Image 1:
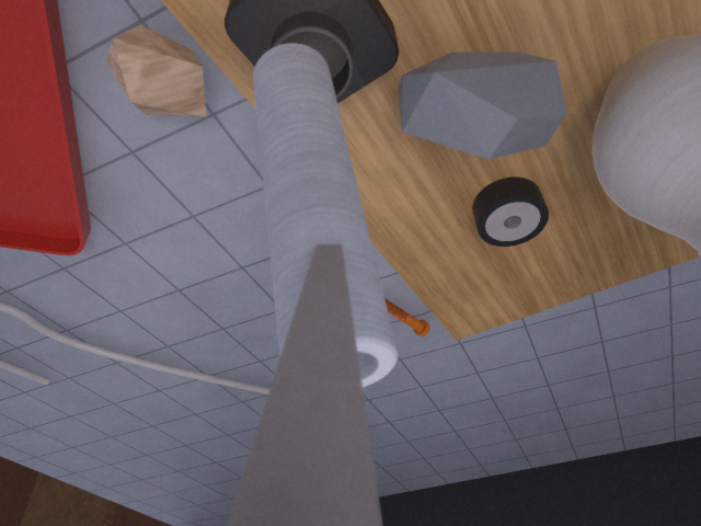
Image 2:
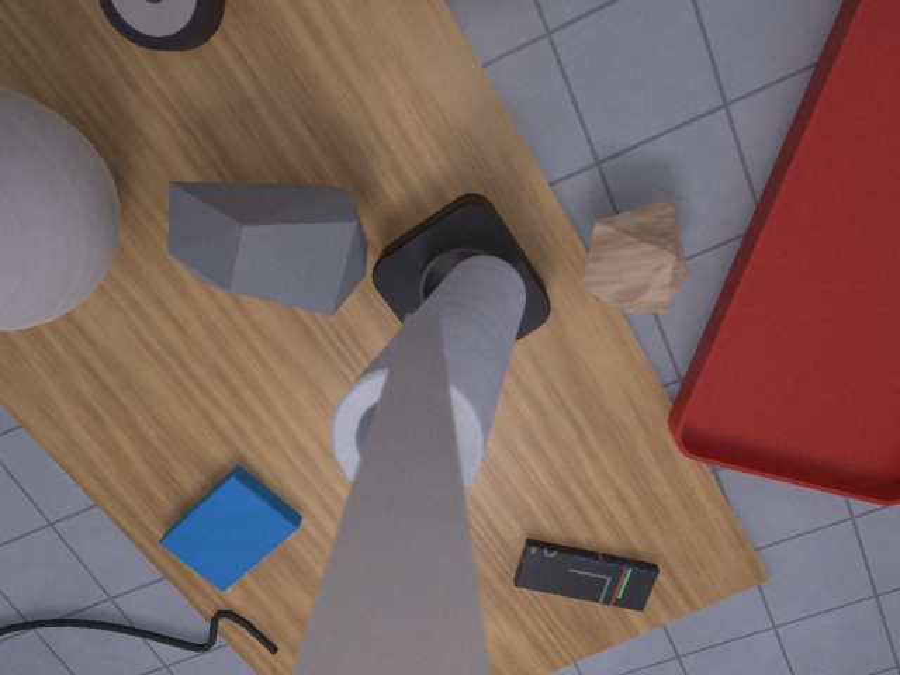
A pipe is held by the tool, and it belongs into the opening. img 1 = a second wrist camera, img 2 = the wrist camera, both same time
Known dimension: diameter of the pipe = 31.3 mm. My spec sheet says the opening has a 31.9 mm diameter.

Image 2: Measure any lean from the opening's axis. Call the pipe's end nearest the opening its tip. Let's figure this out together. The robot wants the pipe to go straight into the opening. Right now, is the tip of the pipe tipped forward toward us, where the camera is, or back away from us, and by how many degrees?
Back away from us, 5 degrees.
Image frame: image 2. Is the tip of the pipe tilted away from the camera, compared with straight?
Yes
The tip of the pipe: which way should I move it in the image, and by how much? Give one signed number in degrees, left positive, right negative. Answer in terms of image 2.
8°
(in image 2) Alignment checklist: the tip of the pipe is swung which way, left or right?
right
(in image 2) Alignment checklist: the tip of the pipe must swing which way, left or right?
left
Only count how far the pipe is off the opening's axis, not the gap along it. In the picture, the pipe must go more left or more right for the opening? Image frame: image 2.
More left
